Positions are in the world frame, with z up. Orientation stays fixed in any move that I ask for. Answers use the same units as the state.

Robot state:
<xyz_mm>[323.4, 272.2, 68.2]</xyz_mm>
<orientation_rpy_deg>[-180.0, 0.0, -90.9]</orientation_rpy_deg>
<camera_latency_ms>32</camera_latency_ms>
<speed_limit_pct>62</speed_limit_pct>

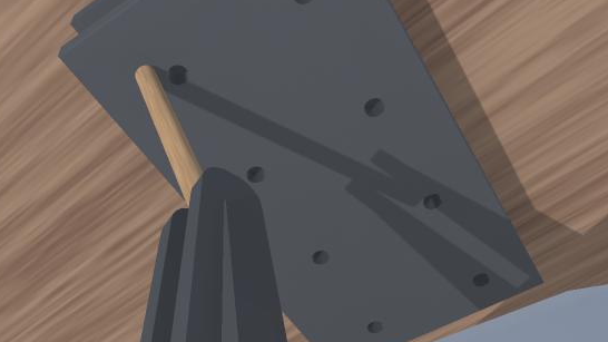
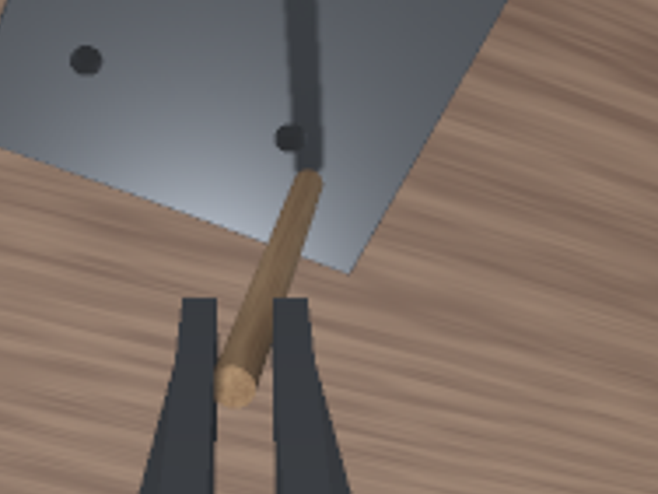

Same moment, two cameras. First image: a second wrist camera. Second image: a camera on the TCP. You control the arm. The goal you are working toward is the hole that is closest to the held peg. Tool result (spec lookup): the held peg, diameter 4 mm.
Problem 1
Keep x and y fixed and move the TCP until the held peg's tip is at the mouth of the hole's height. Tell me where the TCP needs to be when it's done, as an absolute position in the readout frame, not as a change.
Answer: [323.4, 272.2, 66.2]
